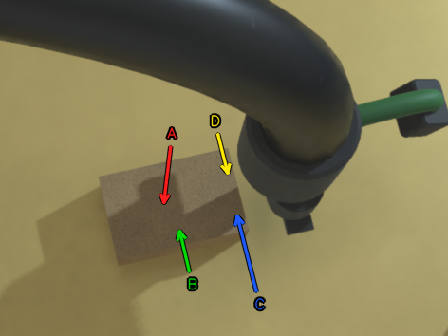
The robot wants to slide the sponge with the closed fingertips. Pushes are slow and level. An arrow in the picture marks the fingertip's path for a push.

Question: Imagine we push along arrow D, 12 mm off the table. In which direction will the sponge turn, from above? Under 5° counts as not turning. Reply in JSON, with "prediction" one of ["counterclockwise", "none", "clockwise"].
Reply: {"prediction": "clockwise"}
